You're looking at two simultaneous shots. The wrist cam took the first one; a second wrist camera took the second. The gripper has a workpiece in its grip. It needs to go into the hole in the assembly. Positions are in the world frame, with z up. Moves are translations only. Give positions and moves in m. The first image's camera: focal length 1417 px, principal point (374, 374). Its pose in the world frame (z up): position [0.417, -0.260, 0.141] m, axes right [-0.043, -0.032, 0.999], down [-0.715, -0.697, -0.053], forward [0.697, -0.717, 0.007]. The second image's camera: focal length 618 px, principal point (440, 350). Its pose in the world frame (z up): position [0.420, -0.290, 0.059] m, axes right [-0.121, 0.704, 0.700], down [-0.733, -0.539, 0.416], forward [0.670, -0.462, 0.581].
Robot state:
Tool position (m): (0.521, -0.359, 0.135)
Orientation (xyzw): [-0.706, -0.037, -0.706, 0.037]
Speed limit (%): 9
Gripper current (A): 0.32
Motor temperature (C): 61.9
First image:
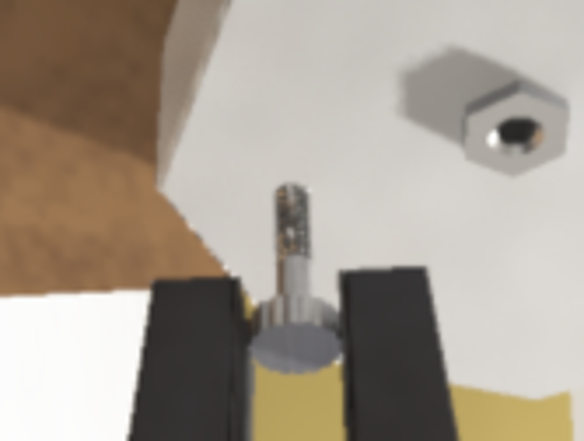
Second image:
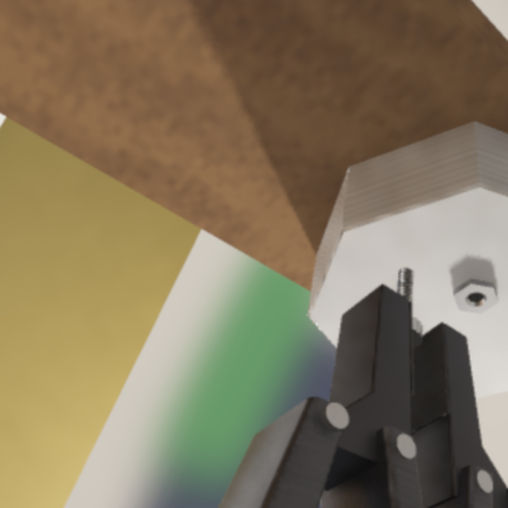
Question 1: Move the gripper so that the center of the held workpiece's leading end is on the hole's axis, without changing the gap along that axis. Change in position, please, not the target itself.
(0.000, 0.001, 0.025)
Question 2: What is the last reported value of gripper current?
0.32 A
